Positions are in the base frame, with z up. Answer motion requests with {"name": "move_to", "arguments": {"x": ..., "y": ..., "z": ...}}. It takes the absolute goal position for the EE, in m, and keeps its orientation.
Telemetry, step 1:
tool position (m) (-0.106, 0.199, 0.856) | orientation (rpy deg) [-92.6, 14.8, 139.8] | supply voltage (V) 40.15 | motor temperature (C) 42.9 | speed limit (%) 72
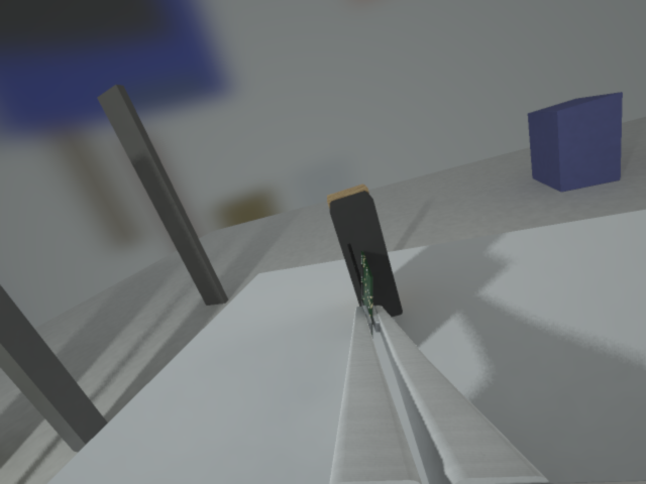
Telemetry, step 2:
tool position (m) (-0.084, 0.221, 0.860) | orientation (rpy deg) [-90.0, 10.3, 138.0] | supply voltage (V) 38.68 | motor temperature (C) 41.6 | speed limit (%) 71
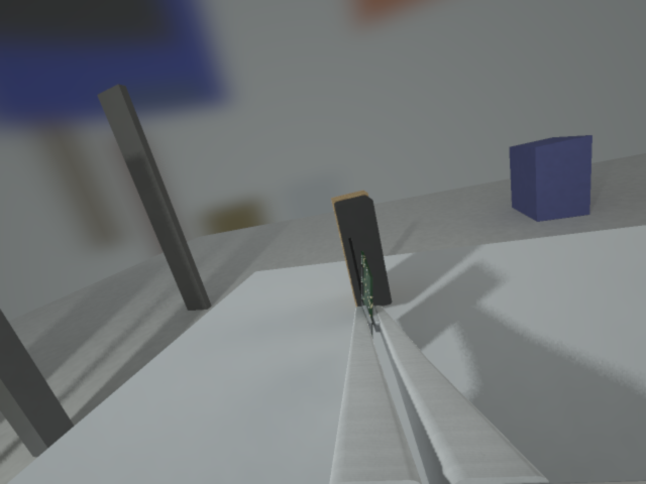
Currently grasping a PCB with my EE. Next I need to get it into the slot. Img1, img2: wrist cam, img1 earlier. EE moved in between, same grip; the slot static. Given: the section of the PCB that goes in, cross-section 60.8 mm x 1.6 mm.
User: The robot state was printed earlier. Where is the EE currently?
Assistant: (-0.084, 0.221, 0.860)

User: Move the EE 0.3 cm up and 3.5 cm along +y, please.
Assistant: {"name": "move_to", "arguments": {"x": -0.084, "y": 0.256, "z": 0.863}}
